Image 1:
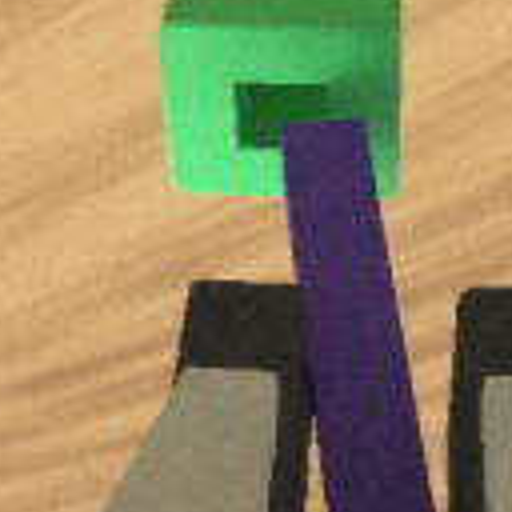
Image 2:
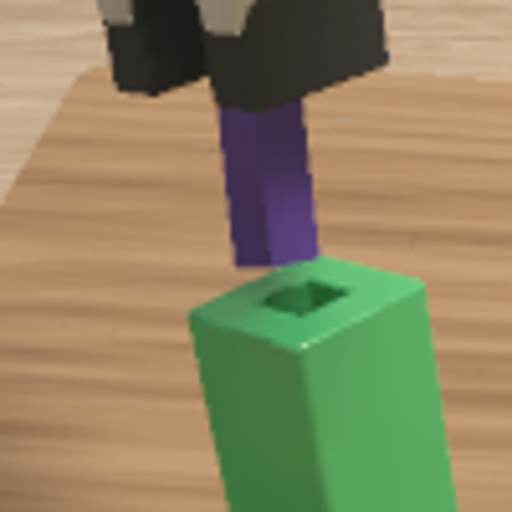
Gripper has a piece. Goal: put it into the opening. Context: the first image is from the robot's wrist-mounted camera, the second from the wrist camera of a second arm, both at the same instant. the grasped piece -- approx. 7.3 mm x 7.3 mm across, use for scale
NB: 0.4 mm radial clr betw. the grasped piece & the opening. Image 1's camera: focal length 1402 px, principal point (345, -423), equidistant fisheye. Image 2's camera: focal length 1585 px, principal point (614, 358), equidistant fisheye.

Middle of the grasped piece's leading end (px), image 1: (322, 145)
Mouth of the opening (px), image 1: (281, 119)
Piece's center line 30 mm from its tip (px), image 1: (370, 455)
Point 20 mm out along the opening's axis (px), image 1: (262, 283)
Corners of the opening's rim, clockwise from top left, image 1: (235, 84), (326, 87), (326, 152), (239, 148)
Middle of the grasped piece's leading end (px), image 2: (277, 263)
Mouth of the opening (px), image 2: (304, 296)
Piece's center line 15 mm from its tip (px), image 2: (263, 136)
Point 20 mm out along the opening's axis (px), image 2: (277, 134)
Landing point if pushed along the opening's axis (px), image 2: (282, 291)
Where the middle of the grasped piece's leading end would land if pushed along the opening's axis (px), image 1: (324, 118)
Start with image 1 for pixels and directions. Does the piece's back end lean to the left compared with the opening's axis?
No
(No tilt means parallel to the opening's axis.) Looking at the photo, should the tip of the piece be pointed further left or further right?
It should be pointed further right.
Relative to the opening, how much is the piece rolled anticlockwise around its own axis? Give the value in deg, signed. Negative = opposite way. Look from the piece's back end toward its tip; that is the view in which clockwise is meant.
0
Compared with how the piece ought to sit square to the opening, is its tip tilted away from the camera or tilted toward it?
Toward it
